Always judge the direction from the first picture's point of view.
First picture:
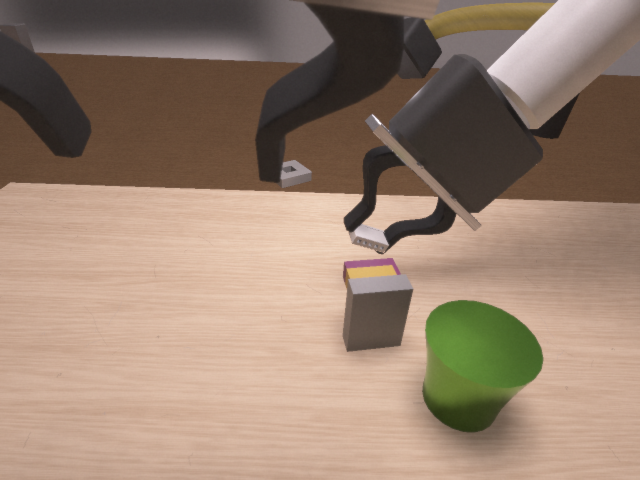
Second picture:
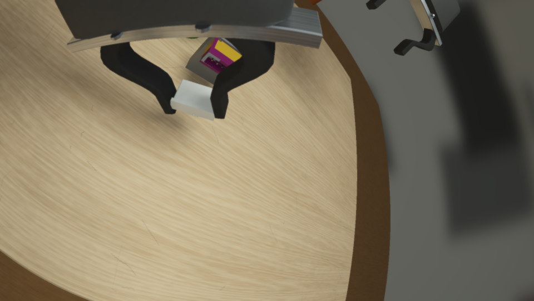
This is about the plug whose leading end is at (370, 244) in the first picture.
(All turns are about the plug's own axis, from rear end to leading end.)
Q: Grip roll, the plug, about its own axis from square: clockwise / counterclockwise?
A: counterclockwise

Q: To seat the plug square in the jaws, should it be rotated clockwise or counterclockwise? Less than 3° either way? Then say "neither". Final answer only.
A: clockwise
